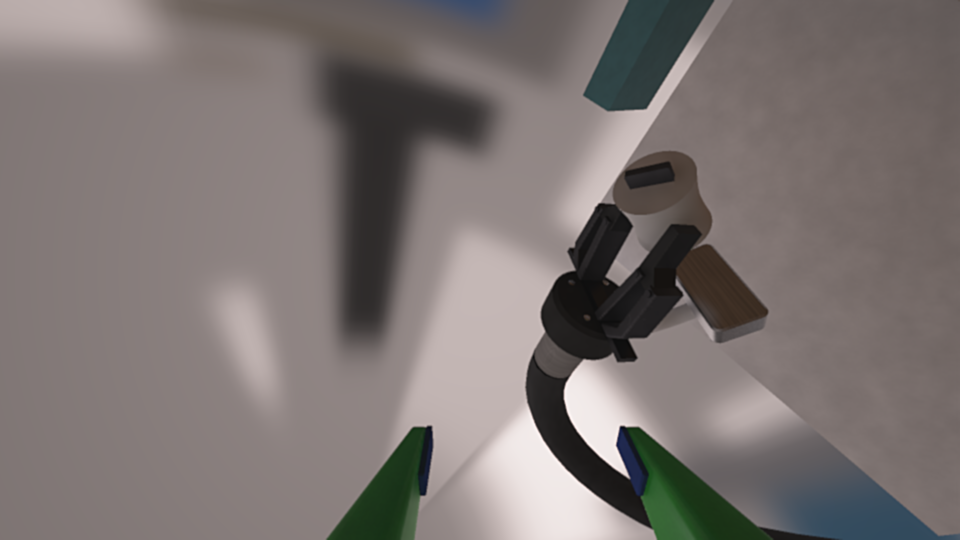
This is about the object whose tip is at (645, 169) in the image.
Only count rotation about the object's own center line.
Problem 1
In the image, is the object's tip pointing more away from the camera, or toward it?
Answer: toward

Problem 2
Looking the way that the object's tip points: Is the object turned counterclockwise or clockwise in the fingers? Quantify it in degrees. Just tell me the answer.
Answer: counterclockwise, 32°
